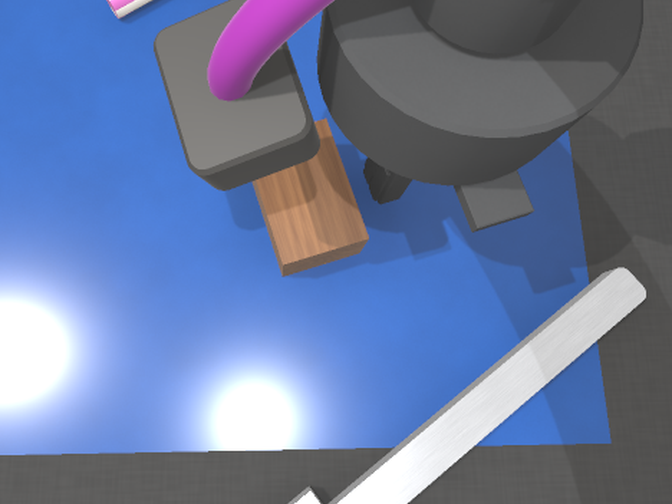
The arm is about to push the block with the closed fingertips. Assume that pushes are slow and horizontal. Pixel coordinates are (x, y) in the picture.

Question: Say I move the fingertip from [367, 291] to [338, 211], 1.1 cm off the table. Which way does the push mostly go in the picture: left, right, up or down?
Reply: up

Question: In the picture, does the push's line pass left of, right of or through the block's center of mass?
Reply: Right of it

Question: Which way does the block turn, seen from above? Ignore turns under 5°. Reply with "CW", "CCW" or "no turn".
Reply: CCW
